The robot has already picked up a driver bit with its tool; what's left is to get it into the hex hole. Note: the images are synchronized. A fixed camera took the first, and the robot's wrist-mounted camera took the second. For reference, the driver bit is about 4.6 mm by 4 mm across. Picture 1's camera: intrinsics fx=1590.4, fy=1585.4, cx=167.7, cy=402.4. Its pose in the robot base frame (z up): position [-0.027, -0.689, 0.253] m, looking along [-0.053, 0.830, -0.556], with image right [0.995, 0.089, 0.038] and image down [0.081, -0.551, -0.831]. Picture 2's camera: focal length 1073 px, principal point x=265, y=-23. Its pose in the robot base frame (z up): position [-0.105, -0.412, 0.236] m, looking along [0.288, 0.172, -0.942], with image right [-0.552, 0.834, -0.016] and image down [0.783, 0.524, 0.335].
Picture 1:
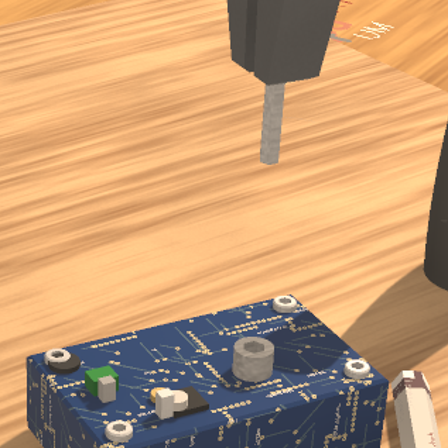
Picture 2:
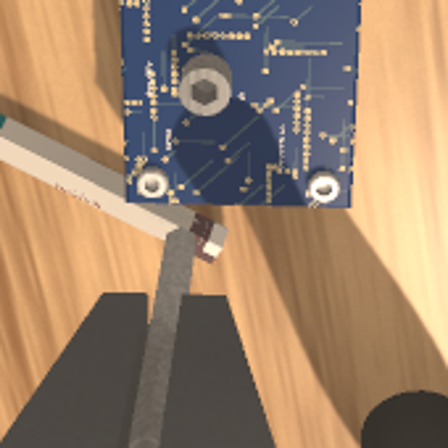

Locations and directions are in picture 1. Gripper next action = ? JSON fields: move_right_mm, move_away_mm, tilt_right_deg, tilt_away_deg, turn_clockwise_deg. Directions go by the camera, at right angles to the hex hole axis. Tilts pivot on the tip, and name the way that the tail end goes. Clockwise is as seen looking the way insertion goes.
{"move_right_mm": 0.0, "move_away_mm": 0.0, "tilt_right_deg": 0, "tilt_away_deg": 0, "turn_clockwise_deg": 0}

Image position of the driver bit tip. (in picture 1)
x=268, y=161

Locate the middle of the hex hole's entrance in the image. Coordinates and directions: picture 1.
x=254, y=347

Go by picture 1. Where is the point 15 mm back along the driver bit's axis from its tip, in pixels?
x=274, y=95

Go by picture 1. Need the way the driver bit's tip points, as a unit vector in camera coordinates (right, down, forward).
[-0.04, 0.83, 0.55]

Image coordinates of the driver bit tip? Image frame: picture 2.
x=181, y=239

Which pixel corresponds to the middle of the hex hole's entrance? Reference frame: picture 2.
x=204, y=92

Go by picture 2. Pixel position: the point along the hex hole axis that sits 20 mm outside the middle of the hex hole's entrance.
x=196, y=146

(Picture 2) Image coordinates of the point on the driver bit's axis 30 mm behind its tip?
x=157, y=392

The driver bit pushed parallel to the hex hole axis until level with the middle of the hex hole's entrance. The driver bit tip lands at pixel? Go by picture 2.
x=204, y=91

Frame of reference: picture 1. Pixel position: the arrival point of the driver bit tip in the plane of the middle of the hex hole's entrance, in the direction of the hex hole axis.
x=254, y=347
